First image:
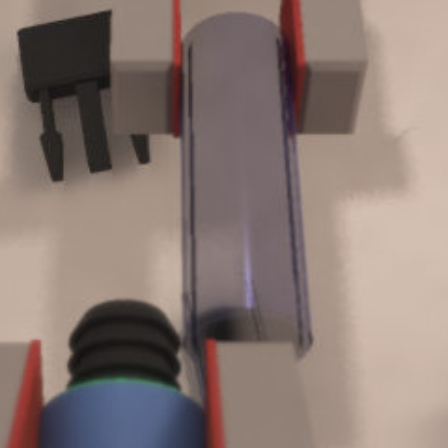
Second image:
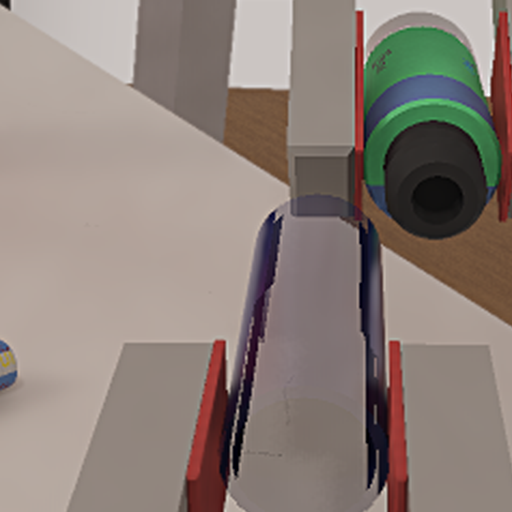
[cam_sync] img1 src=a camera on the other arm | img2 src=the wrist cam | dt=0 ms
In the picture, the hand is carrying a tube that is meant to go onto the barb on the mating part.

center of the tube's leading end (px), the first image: (247, 345)
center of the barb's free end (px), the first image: (125, 322)
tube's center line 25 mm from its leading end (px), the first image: (240, 186)
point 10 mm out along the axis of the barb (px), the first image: (126, 254)
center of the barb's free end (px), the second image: (437, 200)
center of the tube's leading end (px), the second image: (318, 252)
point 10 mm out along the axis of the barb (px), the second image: (441, 230)
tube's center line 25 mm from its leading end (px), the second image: (312, 340)
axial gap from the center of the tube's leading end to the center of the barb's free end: 1 mm
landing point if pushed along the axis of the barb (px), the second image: (318, 249)
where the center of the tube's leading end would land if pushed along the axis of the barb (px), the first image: (247, 352)
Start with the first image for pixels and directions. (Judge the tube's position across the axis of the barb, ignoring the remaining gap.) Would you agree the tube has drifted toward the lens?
No
